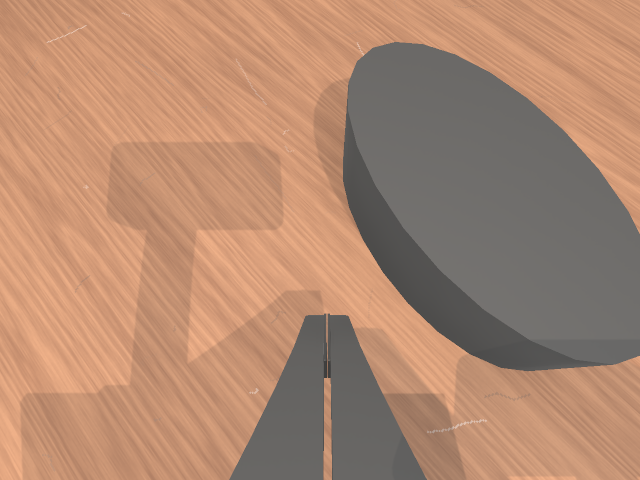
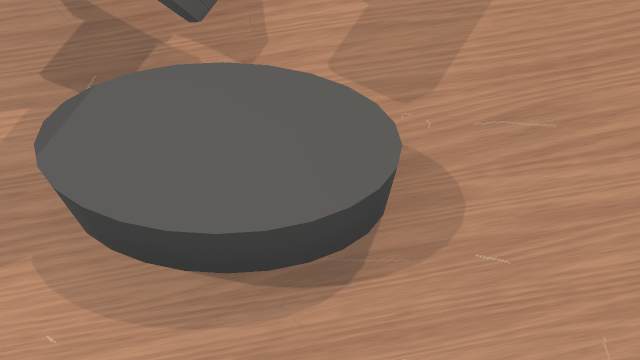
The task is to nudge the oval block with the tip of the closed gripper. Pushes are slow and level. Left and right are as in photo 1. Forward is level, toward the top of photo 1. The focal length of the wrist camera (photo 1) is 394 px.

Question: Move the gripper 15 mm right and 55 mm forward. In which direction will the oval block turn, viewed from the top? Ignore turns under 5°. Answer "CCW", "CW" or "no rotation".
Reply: CW

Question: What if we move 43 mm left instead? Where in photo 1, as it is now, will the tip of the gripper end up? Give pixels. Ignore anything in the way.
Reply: (170, 322)

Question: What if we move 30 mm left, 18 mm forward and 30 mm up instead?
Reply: (188, 217)
